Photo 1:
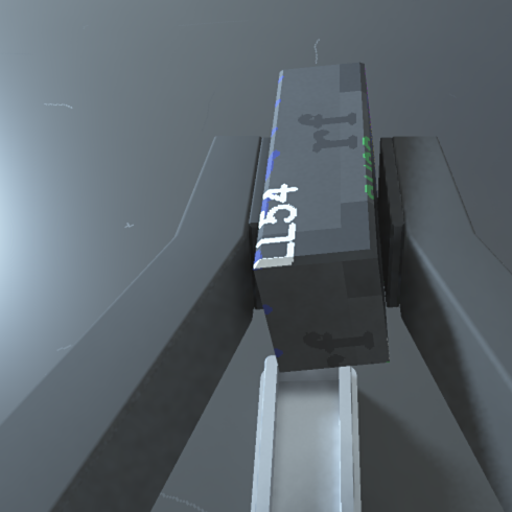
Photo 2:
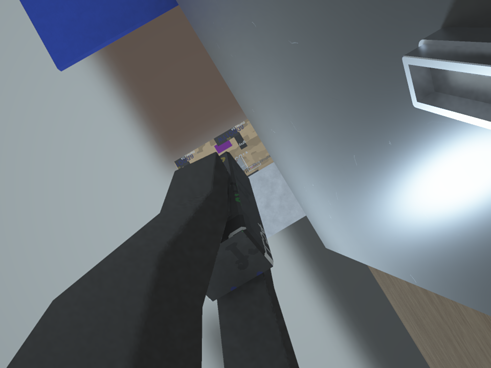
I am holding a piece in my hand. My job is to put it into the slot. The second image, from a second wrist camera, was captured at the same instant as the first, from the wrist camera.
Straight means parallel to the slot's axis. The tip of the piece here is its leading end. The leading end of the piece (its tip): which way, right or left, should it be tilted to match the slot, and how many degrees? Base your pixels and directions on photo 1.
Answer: Left, 7°
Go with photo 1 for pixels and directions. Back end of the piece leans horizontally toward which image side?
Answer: Left
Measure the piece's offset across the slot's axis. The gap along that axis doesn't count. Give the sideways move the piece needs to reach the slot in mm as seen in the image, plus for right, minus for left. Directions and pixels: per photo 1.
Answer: -7 mm
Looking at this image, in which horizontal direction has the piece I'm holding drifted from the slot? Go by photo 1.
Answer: To the right.
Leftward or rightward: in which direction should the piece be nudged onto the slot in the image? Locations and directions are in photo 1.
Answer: Leftward
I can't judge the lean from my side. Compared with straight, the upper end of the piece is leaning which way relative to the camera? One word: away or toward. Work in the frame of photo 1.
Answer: away
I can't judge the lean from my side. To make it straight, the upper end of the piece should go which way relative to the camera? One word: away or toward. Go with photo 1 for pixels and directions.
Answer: toward
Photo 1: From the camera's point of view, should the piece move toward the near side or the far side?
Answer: Toward the near side.
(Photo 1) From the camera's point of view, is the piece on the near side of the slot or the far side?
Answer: The far side.
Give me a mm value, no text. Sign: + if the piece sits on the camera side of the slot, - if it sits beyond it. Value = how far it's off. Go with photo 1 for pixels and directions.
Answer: -3
